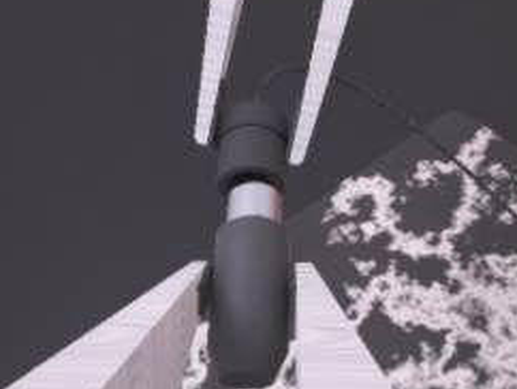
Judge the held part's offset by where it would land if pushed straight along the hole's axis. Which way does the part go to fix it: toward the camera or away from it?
Away from the camera, 8 mm.

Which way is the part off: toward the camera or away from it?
Toward the camera, 8 mm.

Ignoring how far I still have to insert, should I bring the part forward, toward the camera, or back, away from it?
I should bring it back.

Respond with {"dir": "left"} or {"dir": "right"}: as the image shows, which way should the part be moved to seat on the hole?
{"dir": "left"}

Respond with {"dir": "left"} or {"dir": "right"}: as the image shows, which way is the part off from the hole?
{"dir": "right"}
